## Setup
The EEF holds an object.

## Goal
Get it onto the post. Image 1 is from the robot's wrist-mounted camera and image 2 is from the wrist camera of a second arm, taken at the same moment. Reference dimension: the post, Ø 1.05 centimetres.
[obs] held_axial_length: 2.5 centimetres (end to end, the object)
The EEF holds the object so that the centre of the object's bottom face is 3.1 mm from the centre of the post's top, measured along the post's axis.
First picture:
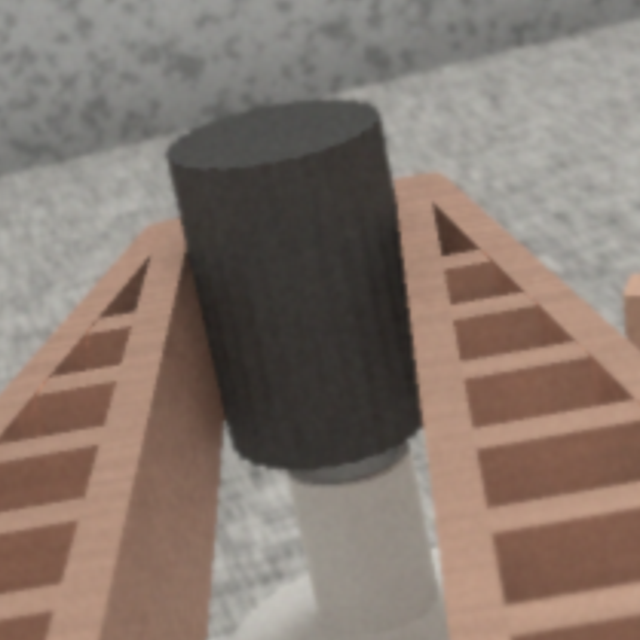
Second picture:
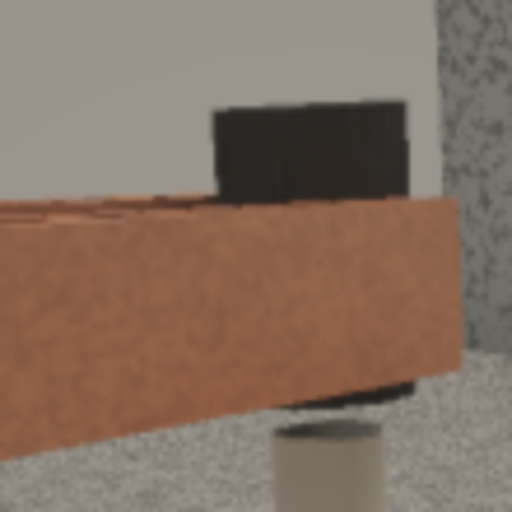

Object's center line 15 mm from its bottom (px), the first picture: (297, 253)
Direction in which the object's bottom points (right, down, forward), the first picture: [0.18, 0.92, 0.36]
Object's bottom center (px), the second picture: (322, 394)
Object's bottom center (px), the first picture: (332, 423)
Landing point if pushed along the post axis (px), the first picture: (339, 456)
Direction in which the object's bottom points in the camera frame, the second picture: [0.05, 0.96, 0.26]
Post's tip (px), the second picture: (326, 429)

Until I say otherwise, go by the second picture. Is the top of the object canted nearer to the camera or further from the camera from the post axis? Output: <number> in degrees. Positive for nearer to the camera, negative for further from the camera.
0
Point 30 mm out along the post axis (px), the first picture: (275, 109)
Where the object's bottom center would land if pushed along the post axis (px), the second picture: (324, 428)

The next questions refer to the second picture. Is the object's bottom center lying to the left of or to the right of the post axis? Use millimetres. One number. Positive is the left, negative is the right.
0.2
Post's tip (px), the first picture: (347, 455)

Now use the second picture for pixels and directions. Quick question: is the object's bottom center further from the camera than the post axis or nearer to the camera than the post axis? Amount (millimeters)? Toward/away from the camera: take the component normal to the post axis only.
0.6 mm further

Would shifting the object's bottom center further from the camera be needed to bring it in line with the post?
No
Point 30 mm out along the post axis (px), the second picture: (308, 83)
